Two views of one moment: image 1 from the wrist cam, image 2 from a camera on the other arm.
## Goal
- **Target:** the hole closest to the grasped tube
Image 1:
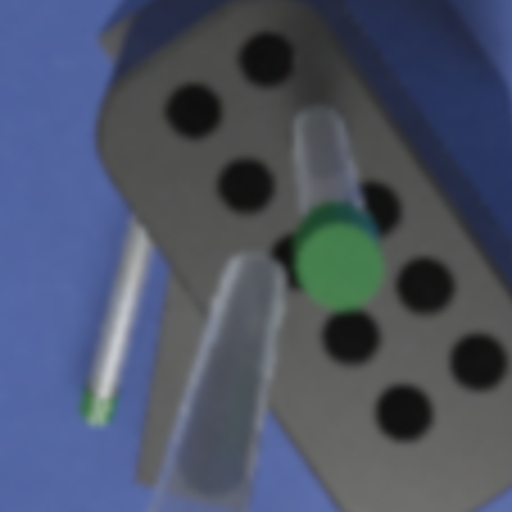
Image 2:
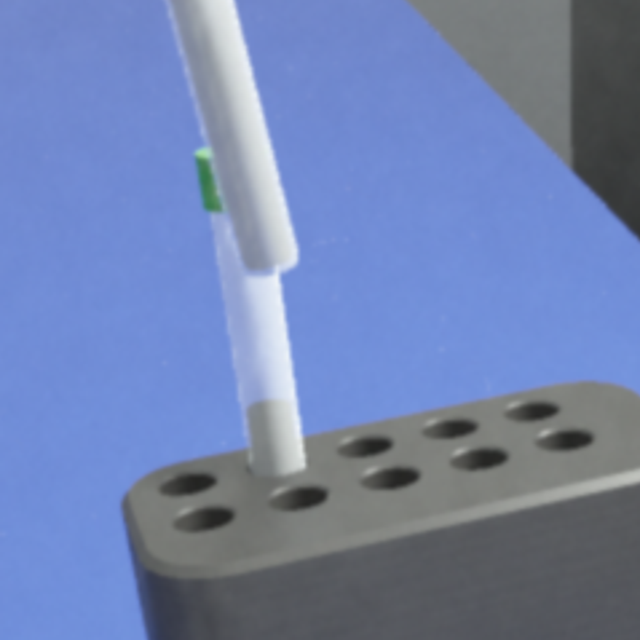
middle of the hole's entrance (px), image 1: (246, 186)
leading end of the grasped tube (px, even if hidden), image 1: (254, 283)
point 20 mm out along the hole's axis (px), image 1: (245, 236)
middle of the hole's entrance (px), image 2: (298, 497)
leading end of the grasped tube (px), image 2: (270, 267)
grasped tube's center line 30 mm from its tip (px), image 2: (214, 57)
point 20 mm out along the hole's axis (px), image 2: (280, 371)
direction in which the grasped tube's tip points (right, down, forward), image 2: [0.19, 0.88, 0.44]
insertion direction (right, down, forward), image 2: [0.09, 0.92, 0.39]
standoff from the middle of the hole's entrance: 35.3 mm
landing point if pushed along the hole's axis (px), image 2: (302, 493)
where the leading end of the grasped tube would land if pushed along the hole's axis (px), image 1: (253, 187)
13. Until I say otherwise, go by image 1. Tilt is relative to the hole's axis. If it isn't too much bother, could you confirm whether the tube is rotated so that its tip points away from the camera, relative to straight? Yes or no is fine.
Yes
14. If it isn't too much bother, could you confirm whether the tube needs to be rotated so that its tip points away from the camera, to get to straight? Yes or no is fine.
No
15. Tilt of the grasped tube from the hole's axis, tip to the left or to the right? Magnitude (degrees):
right, 5.1°
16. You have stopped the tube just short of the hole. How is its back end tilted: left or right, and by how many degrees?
Left, 5.1°
